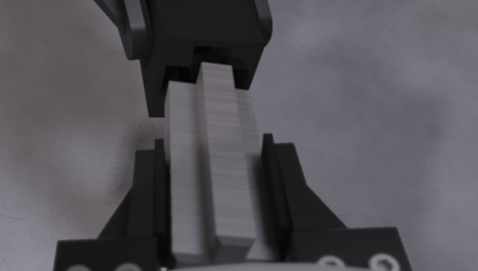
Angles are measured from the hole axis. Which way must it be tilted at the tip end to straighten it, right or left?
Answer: left
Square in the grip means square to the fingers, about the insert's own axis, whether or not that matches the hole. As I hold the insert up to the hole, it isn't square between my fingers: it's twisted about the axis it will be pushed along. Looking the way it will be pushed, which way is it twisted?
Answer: Clockwise
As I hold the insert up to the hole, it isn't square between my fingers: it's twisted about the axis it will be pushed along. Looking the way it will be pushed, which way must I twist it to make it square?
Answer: Counterclockwise
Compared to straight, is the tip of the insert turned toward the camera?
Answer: No
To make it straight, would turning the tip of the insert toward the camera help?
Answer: Yes
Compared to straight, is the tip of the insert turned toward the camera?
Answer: No
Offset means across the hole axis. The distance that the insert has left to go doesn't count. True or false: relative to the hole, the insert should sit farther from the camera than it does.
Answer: True
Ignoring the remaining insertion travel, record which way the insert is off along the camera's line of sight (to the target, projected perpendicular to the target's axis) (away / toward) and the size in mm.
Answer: Toward, 6 mm
